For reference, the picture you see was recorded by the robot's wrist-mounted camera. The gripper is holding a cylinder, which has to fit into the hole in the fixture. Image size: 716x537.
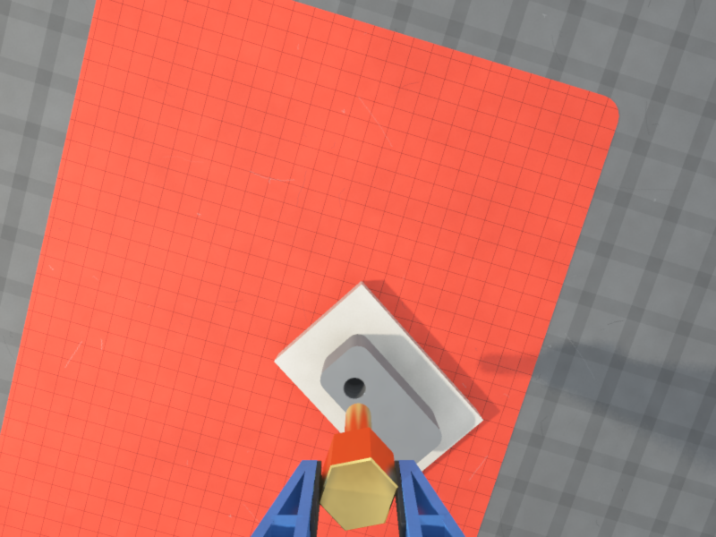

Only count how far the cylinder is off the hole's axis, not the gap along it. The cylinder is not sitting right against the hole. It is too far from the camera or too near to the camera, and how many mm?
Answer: Too near to the camera, by 3.8 mm.
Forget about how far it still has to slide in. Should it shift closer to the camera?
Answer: No
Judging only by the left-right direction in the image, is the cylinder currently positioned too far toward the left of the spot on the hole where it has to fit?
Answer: No
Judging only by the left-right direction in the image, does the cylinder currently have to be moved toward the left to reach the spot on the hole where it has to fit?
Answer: Yes
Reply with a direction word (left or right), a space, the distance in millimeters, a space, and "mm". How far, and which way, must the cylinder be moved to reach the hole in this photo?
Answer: left 1.9 mm
